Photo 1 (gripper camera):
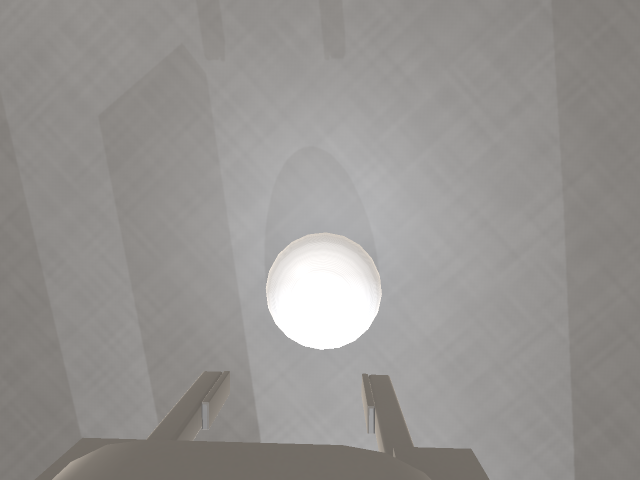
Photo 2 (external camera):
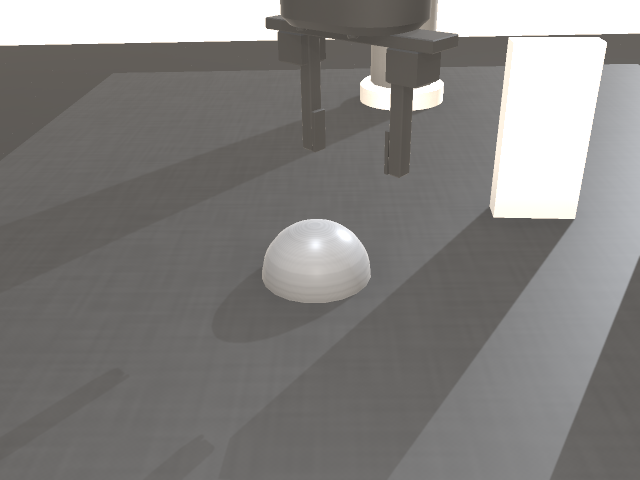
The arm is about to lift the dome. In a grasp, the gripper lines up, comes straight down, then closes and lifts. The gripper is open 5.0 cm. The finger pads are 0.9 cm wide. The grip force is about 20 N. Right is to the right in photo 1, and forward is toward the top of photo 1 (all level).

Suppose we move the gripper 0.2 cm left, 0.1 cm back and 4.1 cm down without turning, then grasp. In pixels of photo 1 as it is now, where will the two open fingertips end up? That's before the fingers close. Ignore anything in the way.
[249, 345] and [350, 347]

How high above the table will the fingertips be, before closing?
2.4 cm

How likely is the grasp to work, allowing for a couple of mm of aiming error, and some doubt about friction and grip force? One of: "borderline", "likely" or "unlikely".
unlikely
